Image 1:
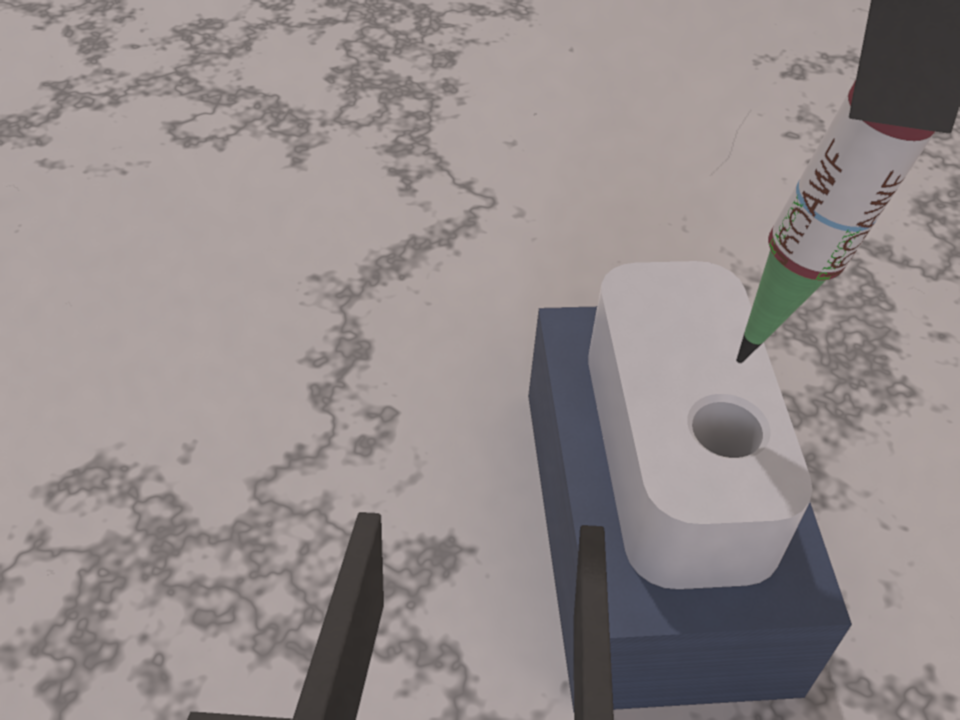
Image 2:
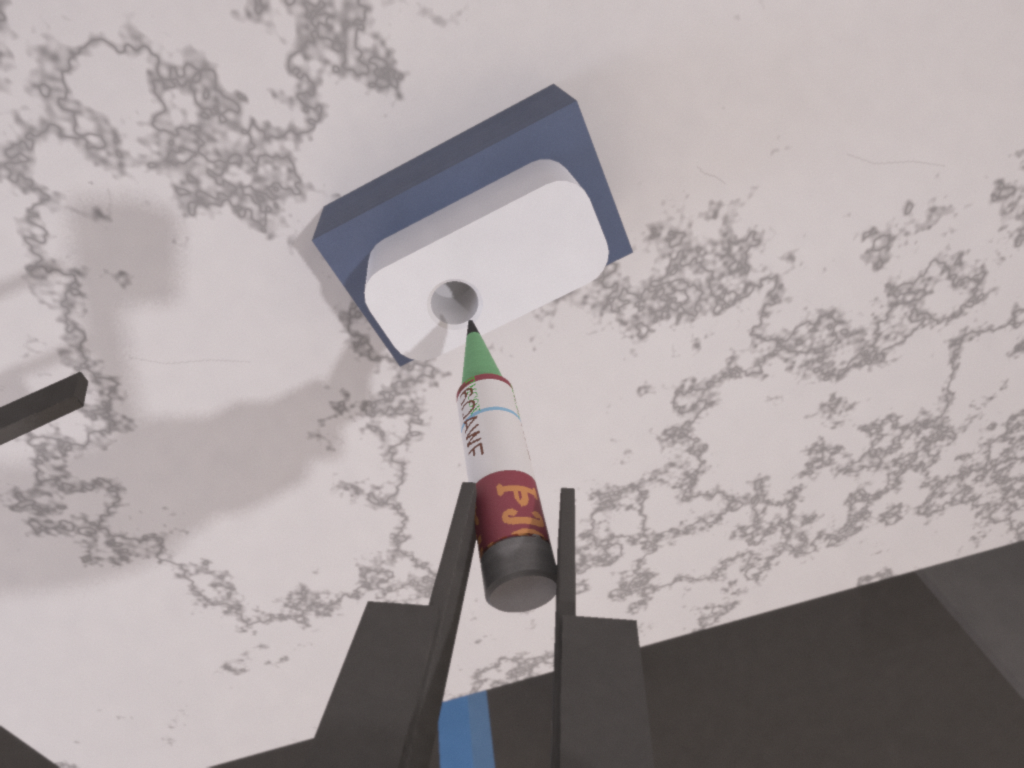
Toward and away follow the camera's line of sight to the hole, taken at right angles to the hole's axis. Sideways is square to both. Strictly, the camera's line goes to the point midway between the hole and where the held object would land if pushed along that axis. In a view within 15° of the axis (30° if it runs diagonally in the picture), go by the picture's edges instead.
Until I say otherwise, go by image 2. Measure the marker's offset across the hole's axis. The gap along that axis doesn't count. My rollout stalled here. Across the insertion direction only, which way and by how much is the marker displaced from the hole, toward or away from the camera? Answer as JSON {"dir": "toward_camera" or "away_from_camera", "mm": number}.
{"dir": "toward_camera", "mm": 2.1}
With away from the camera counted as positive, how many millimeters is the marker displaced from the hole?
-2.1 mm
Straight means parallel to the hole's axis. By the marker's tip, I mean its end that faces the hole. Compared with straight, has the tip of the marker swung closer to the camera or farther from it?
closer
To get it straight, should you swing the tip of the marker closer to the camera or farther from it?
farther
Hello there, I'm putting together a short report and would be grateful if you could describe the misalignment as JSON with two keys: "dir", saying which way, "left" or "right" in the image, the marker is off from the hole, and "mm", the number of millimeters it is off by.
{"dir": "right", "mm": 4.6}
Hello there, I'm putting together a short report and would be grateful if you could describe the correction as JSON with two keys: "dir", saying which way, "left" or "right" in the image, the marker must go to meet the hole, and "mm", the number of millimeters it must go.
{"dir": "left", "mm": 4.6}
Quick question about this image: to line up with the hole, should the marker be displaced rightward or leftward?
It should be displaced leftward.
